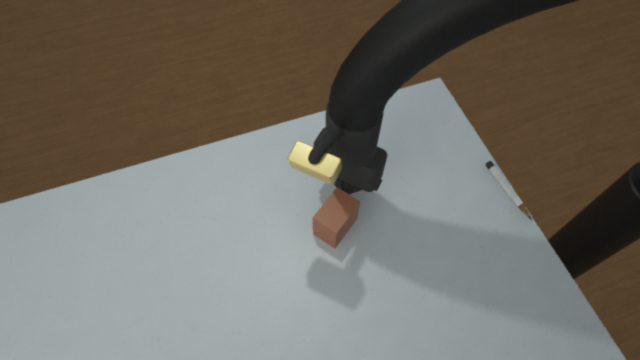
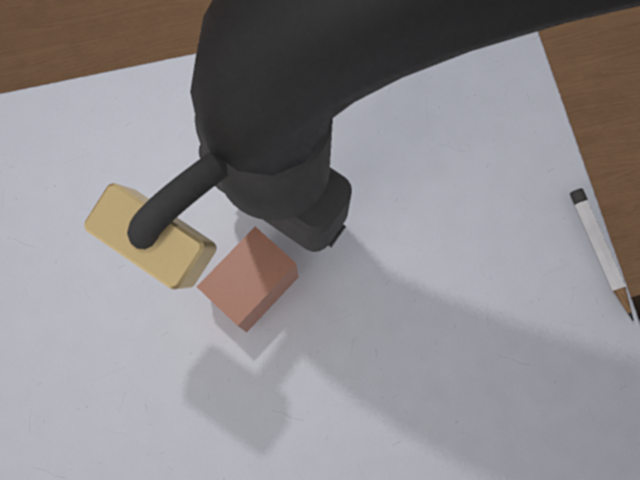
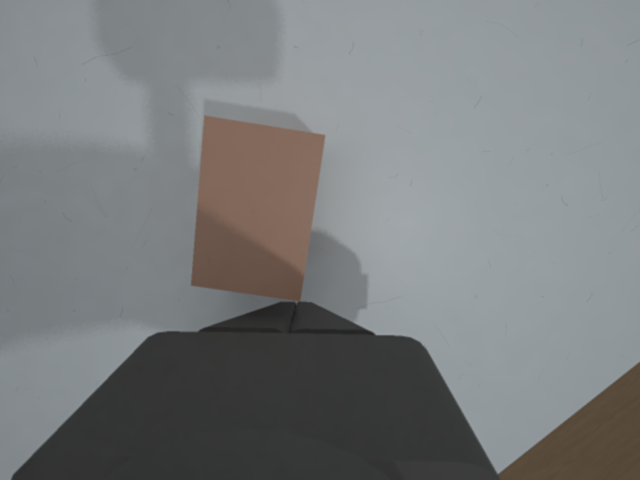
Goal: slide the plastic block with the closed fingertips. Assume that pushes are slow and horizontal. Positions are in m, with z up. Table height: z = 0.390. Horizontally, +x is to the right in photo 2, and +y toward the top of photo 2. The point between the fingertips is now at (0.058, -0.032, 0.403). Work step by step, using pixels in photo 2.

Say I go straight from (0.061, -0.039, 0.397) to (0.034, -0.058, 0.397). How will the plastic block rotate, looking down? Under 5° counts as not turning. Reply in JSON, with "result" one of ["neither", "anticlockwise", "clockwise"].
Center of mass: (250, 281)
Path: (288, 228) to (253, 252)
Looking along the push, its line passes 0.021 m right of the center of mass.
Pushing on the right turns it counterclockwise.
Answer: {"result": "anticlockwise"}
